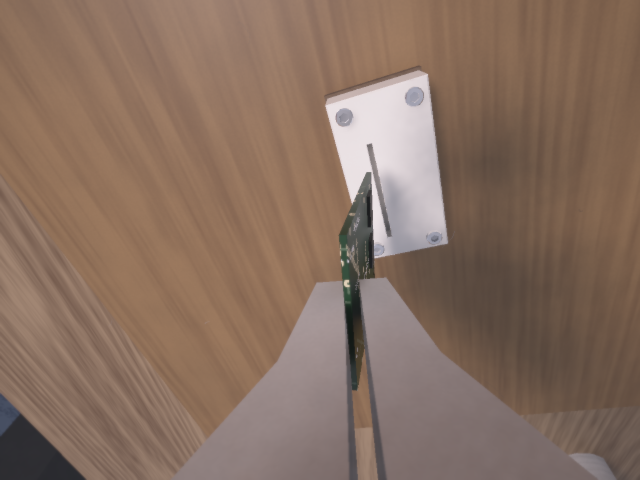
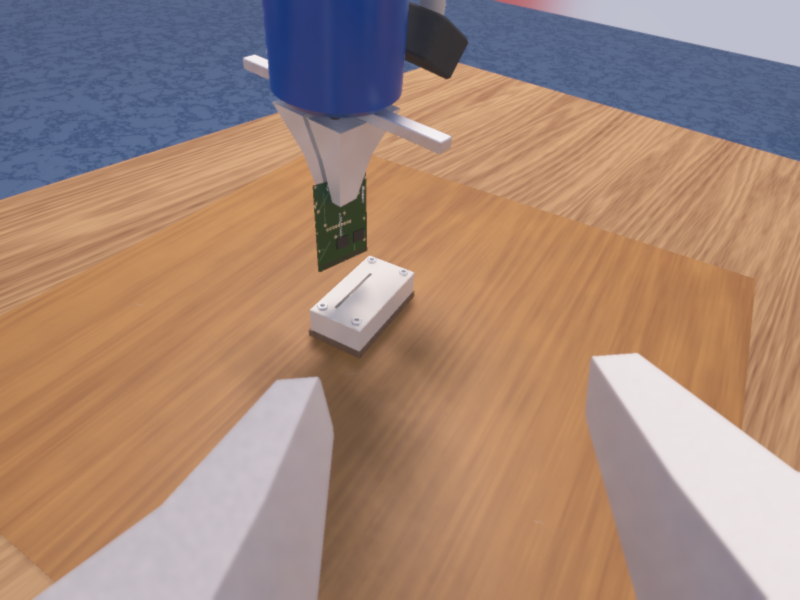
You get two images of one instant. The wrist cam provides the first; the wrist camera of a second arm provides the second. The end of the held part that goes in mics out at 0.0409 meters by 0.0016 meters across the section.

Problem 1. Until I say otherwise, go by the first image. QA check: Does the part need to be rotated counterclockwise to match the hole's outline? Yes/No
Yes
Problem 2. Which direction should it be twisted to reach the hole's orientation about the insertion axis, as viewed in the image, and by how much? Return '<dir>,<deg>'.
counterclockwise,10
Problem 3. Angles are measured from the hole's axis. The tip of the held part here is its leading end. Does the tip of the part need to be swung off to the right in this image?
No.
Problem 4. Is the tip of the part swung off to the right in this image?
Yes.
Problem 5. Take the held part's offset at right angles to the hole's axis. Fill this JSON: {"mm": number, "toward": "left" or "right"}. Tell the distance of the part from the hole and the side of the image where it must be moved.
{"mm": 5.7, "toward": "right"}
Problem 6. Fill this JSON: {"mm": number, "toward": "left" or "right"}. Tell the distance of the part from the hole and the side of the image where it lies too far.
{"mm": 5.7, "toward": "left"}
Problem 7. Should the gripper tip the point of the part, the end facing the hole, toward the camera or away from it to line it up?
Toward the camera
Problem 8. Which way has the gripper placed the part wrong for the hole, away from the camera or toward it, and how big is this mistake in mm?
Away from the camera, 2.9 mm.
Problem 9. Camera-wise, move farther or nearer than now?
Nearer
